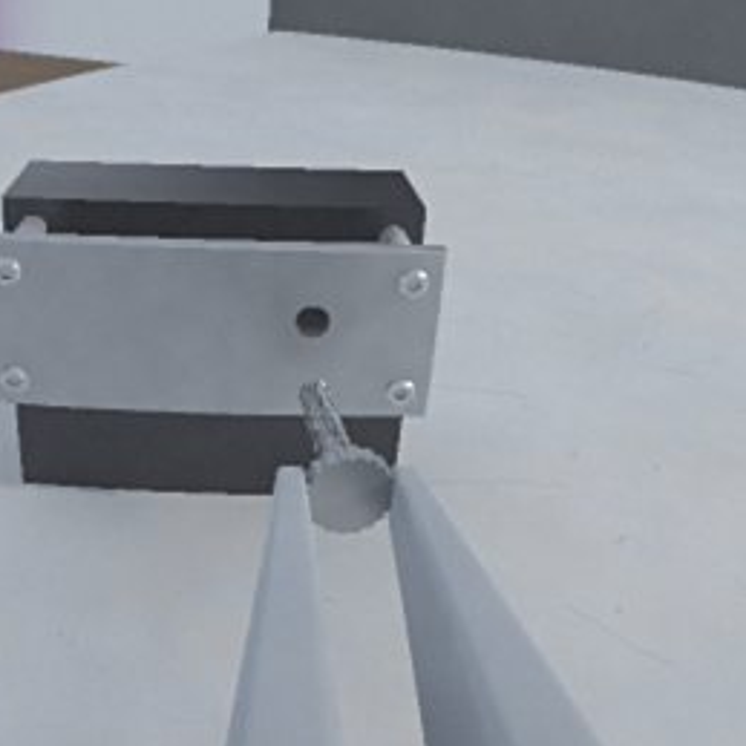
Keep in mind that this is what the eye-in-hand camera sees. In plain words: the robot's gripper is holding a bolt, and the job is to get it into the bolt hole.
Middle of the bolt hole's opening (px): (312, 322)
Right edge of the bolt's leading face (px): (328, 389)
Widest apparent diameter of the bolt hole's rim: 35 px
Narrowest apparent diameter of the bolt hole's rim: 31 px
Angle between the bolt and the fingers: 7°
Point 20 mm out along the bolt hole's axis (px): (322, 381)
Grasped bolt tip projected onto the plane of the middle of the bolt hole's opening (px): (309, 368)
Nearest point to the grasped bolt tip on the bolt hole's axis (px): (316, 344)
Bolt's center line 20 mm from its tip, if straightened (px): (323, 463)
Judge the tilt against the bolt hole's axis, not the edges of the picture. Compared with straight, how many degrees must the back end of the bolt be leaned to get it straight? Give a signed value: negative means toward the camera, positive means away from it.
+4°
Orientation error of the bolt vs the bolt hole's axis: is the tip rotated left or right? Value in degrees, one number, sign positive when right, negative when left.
-5
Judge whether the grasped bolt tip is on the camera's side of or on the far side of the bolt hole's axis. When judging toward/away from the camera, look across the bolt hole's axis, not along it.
Far side
